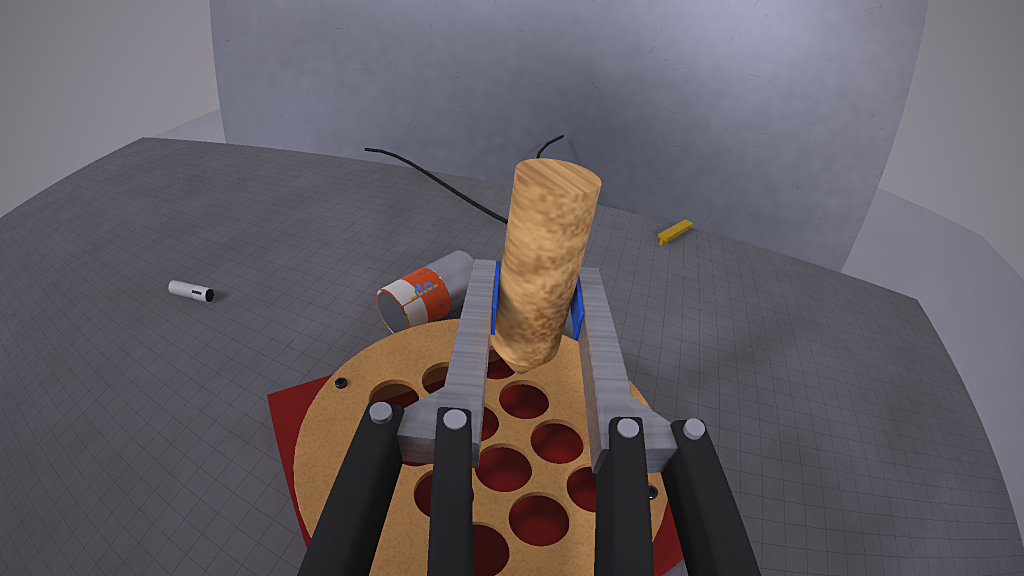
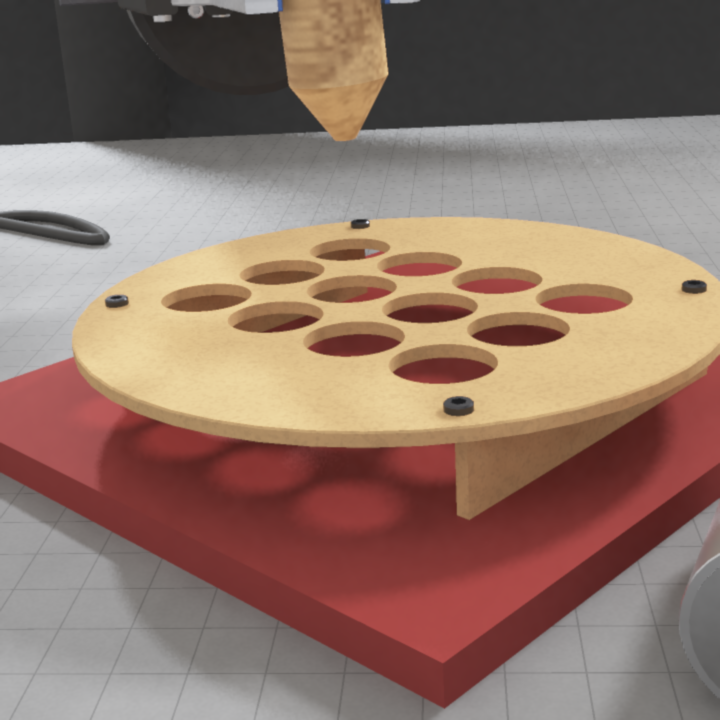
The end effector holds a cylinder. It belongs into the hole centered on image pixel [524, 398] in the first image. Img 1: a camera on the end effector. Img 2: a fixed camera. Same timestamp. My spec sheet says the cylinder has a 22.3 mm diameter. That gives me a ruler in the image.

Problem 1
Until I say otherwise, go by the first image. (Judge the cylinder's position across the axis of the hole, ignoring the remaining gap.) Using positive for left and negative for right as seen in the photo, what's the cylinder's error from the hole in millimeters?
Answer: +3.4 mm
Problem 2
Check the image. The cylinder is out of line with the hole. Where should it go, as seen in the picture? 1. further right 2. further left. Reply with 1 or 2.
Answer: 1
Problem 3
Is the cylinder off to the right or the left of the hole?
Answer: It's off to the left.
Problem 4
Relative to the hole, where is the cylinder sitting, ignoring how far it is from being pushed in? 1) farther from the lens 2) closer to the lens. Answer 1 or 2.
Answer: 2
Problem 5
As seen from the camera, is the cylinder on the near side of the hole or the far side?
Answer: near
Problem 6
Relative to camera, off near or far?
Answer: Near
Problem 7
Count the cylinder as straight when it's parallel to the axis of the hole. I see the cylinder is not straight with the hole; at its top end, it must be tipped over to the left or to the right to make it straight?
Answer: It must be tipped to the left.
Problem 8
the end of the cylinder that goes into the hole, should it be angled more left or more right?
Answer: right
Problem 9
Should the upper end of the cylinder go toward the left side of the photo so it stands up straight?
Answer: Yes
